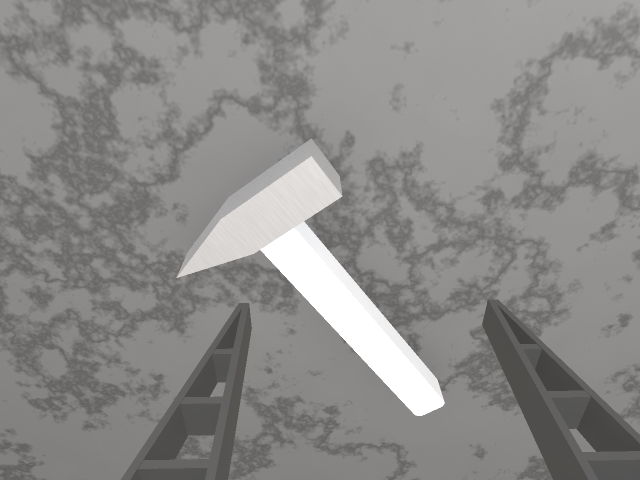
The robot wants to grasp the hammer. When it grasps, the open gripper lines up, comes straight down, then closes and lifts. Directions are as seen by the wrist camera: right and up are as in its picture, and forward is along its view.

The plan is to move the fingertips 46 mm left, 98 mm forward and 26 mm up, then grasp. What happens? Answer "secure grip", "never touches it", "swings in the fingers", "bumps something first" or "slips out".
secure grip

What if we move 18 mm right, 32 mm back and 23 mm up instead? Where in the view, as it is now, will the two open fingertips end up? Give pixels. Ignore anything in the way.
(309, 235) and (619, 231)

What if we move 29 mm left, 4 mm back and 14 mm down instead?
(146, 367) and (389, 363)

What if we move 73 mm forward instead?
(275, 288) and (426, 286)

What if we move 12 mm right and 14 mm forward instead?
(296, 308) and (508, 305)

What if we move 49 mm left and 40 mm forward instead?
(135, 297) and (315, 295)

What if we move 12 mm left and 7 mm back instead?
(203, 320) and (451, 316)

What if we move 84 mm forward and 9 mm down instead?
(277, 305) and (420, 303)

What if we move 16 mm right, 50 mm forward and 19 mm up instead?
(310, 247) and (481, 245)
